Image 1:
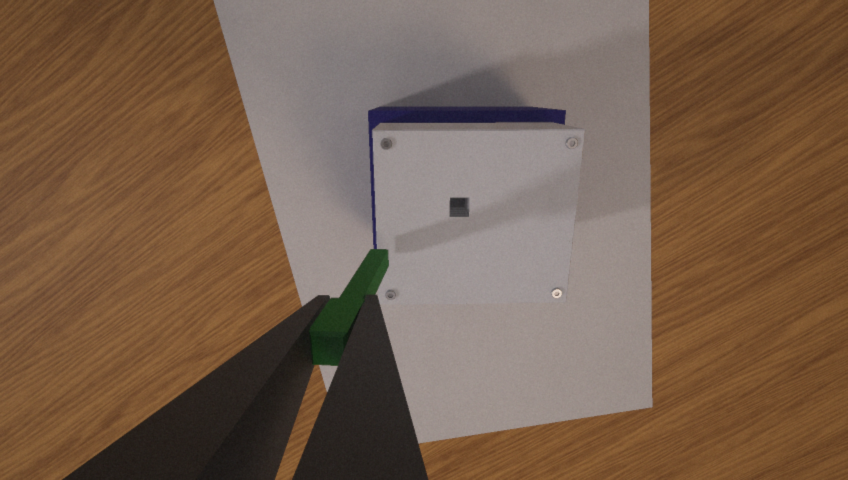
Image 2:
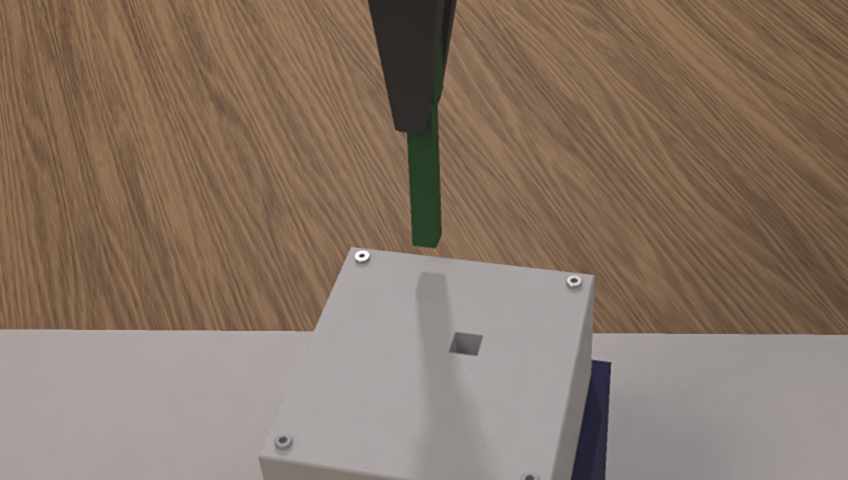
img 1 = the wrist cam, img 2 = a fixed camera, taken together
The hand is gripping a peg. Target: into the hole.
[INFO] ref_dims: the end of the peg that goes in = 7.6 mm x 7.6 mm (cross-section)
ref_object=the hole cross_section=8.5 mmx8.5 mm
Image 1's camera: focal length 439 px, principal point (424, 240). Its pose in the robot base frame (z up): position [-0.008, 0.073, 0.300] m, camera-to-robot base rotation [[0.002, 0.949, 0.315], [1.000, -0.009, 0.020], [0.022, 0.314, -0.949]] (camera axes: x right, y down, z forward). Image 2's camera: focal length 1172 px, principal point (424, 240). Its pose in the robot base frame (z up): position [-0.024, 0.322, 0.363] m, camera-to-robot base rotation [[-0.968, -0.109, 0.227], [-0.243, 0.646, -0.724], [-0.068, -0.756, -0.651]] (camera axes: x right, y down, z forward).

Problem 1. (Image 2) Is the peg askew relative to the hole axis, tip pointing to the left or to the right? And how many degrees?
Left, 2 degrees

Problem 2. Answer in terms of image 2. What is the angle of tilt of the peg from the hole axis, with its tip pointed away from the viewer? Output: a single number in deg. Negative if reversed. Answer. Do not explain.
-7

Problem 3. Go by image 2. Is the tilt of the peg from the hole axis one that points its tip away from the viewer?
No

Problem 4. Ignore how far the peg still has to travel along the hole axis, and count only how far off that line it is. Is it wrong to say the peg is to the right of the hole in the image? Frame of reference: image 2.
Yes

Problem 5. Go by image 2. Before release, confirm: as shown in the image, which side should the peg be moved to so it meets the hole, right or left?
Right

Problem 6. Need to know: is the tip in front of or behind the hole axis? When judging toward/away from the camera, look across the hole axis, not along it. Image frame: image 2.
Behind

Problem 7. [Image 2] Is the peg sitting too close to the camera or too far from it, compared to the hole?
Too far
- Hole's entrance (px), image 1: (459, 207)
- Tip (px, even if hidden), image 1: (380, 257)
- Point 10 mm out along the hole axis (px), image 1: (461, 213)
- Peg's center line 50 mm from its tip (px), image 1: (349, 311)
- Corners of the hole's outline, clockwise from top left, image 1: (449, 197), (469, 197), (469, 216), (449, 217)
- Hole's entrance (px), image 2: (466, 343)
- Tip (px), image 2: (427, 241)
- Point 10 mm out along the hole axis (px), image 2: (464, 319)
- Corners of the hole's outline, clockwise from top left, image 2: (455, 331), (483, 335), (477, 356), (448, 352)
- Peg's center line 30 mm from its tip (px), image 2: (423, 157)
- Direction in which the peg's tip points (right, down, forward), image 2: [0.04, 0.83, 0.56]
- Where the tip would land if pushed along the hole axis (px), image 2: (428, 259)
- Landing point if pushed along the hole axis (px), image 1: (381, 251)
